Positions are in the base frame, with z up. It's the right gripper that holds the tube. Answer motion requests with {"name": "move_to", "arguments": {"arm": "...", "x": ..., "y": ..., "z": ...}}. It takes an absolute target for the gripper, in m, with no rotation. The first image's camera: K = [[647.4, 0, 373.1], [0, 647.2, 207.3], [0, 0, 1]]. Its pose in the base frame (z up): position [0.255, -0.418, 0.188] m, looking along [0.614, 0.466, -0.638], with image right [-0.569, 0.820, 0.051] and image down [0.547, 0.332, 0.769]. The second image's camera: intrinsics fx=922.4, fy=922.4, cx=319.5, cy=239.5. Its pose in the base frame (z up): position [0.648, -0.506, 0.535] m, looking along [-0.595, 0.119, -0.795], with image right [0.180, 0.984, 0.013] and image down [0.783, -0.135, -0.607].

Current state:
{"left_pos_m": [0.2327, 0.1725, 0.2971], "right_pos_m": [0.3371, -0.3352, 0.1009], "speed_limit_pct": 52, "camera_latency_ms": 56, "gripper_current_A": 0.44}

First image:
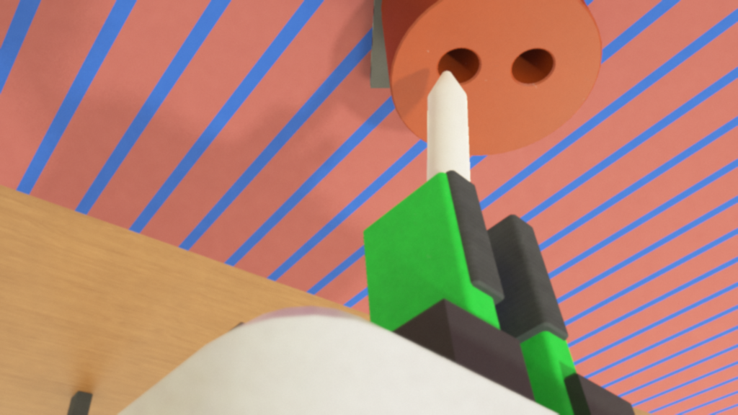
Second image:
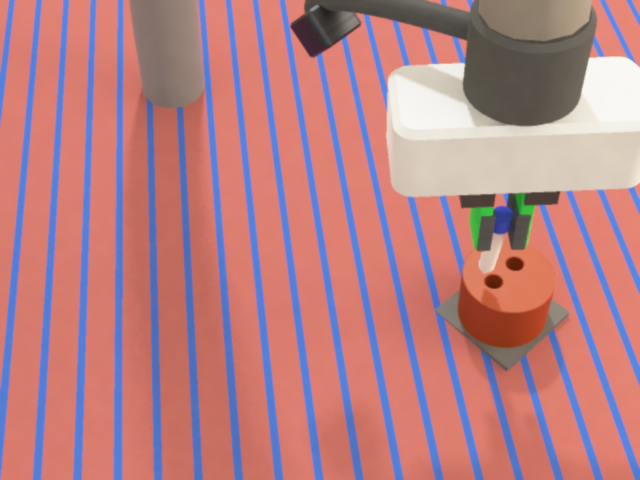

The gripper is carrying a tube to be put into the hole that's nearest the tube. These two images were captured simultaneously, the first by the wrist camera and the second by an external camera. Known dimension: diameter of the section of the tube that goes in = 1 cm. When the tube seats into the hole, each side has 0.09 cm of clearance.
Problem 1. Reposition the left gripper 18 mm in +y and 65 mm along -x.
{"name": "move_to", "arguments": {"arm": "left", "x": 0.1677, "y": 0.1905, "z": 0.2971}}
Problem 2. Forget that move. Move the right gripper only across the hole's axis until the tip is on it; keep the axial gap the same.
{"name": "move_to", "arguments": {"arm": "right", "x": 0.3381, "y": -0.3282, "z": 0.1012}}
